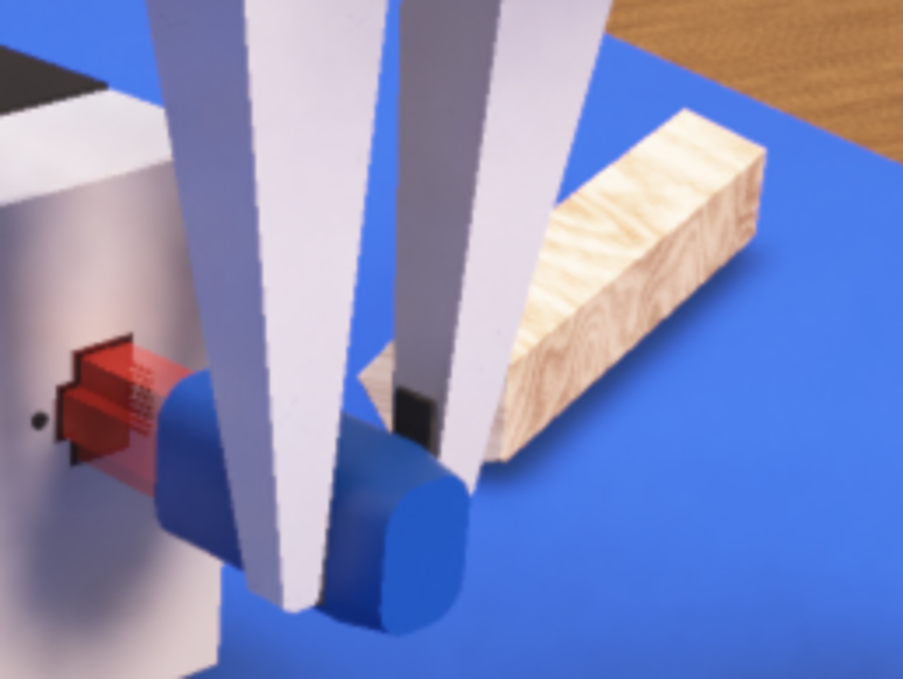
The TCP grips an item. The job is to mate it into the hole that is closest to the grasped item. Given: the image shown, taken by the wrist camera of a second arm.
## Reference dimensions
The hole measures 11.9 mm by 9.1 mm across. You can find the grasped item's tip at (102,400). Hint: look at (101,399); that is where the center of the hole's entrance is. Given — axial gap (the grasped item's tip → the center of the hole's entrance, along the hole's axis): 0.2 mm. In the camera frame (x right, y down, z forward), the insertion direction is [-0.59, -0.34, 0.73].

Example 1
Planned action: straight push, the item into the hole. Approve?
Yes. It's lined up and straight, so guide it straight in.

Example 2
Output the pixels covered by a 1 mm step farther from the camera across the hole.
6.7

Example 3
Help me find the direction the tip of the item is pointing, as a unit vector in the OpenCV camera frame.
[-0.59, -0.34, 0.73]

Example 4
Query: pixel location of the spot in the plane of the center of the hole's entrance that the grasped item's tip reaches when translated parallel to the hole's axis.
(101,400)

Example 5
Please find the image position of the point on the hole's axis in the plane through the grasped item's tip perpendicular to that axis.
(102,400)

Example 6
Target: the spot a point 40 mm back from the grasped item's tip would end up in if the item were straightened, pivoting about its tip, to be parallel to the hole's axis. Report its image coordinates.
(379,534)
